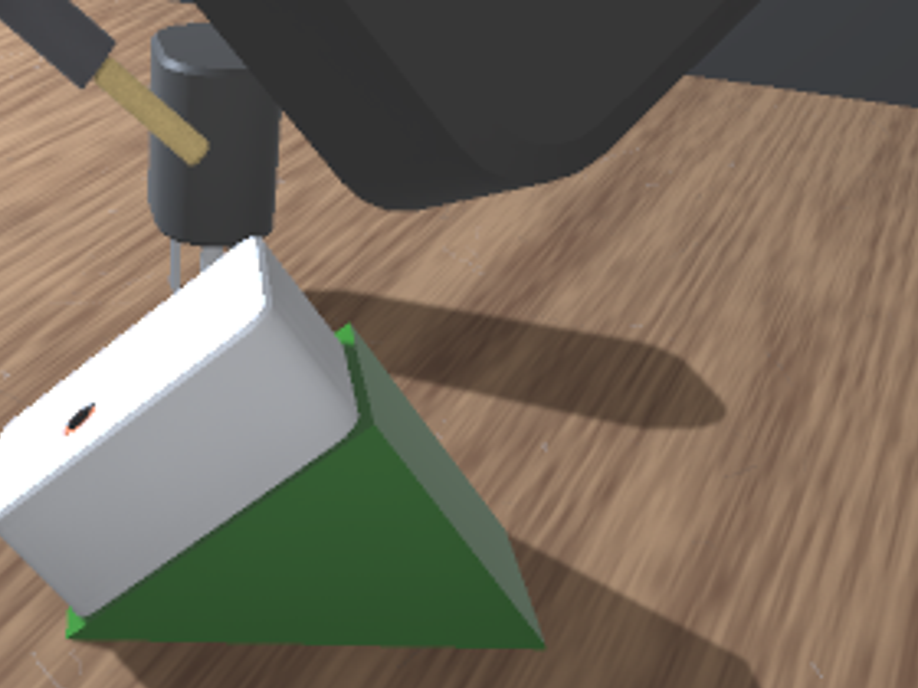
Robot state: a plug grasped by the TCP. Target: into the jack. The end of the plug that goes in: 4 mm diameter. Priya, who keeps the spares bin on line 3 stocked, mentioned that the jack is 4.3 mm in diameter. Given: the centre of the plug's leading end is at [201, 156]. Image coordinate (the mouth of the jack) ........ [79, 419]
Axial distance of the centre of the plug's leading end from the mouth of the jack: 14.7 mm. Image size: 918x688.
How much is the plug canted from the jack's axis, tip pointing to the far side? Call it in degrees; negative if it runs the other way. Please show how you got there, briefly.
If it were straight, the plug would be seen about 76° from end-on
It's seen about 84° from end-on
Its rear end leans 84 - 76 = 8° to the far side, so its tip points to the near side
So: -8

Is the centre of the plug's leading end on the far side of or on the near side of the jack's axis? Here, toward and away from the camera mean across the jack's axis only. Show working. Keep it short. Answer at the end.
Tip at [201, 156], jack at [79, 419]
Gap along the axis ≈ 14.7 mm
Pushed straight in, it lands at [264, 238]
Its miss has a component of 11.2 px to the far side
Scale that way ≈ 2.12 px/mm
Offset = 11.2 / 2.12 = 5.3 mm
So: Far side

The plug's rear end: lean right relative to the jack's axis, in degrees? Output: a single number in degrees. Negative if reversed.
-11

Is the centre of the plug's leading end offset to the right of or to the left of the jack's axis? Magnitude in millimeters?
36.6 mm right
